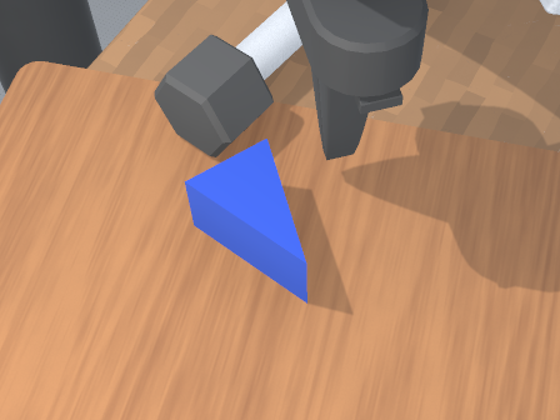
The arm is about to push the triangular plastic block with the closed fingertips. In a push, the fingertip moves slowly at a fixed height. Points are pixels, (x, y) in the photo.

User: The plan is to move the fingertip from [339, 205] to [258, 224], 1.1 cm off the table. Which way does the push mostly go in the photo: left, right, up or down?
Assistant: left

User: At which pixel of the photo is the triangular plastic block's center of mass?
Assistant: [254, 215]

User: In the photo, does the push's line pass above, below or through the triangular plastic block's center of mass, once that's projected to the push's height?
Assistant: Through it

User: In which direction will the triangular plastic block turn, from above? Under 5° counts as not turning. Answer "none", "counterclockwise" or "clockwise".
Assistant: none
